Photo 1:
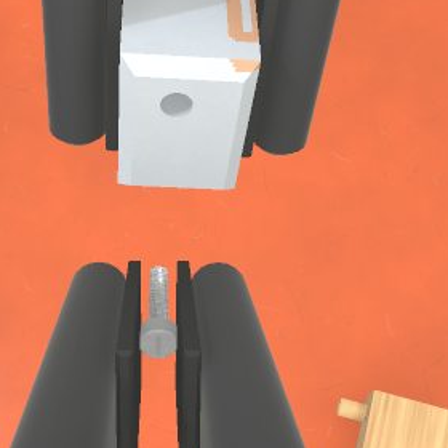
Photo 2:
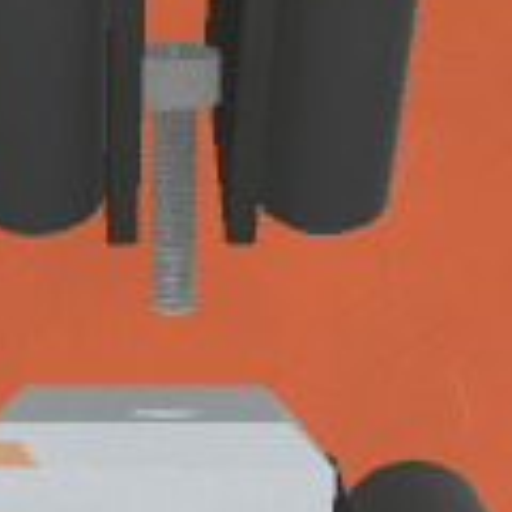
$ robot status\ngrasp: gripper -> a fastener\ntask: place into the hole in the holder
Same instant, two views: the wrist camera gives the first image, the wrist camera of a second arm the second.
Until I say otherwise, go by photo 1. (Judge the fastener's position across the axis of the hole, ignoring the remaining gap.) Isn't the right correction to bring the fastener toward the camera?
Yes

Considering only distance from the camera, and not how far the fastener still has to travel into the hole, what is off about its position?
It is too far from the camera

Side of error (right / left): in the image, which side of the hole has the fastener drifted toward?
Left

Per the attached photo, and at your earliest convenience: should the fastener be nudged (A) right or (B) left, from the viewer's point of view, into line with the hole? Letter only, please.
A

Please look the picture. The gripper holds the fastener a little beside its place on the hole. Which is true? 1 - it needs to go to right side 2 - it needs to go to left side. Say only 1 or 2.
1

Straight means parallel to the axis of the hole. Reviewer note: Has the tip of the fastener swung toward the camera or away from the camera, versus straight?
The tip has swung 17° away from the camera.
